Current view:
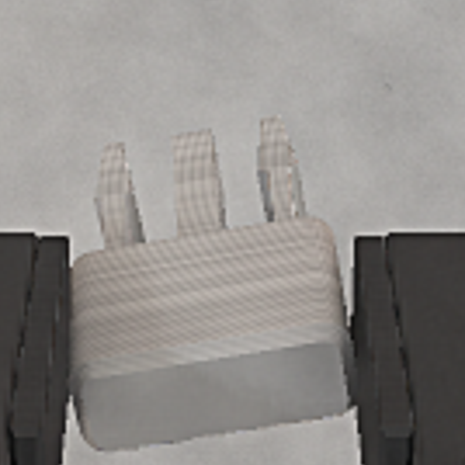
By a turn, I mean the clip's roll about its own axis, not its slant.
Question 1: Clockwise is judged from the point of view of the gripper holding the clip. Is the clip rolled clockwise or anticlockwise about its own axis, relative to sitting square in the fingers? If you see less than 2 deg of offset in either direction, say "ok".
Anticlockwise

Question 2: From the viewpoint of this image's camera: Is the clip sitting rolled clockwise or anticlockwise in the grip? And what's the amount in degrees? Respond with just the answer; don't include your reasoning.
Anticlockwise, 10 deg
